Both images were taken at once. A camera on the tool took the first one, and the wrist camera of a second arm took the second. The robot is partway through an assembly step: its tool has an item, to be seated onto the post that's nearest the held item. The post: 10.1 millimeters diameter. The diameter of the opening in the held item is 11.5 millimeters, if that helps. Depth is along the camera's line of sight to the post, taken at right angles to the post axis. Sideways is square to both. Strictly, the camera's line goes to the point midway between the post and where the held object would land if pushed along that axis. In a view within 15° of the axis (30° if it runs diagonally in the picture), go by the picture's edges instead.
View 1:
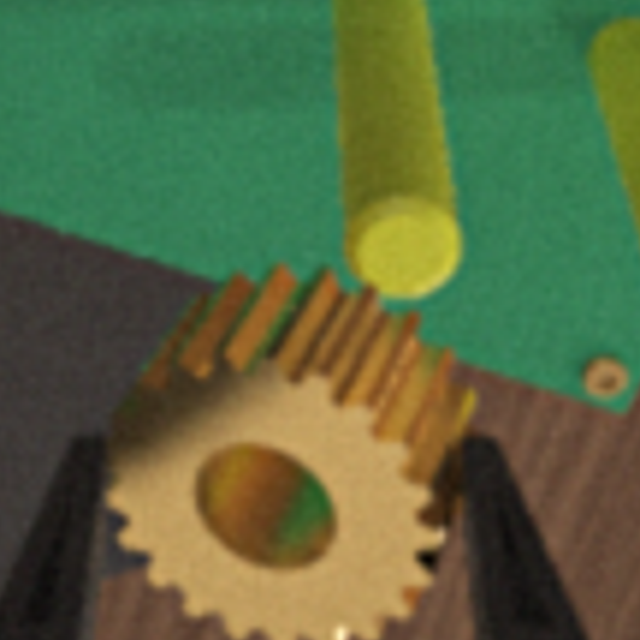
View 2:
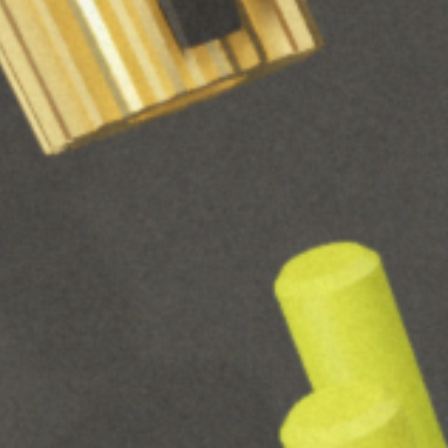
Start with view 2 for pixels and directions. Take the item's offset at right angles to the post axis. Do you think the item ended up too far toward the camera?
No
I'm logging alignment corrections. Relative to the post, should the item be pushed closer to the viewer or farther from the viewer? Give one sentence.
It should be pushed closer to the viewer.
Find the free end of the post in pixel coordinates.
(322, 261)
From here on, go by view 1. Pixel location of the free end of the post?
(402, 255)
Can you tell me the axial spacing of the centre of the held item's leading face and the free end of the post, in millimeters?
16.2
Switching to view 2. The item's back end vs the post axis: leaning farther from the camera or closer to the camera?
farther
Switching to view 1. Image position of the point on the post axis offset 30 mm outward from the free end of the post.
(424, 474)
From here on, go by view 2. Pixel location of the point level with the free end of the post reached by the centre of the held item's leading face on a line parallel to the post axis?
(251, 260)
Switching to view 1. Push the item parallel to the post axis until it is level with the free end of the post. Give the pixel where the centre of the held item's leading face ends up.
(315, 297)
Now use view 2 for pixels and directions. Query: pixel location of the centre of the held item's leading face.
(188, 99)
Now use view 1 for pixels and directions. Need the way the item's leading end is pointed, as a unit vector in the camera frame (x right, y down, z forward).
[0.32, -0.41, 0.85]
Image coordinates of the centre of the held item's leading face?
(318, 409)
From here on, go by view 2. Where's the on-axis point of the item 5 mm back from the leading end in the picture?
(163, 46)
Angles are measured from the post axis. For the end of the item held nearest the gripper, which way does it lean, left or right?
left
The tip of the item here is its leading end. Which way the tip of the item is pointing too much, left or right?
It points too much to the right.
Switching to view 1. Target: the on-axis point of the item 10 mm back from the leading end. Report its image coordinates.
(277, 483)
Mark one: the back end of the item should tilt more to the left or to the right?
right
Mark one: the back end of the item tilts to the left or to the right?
left
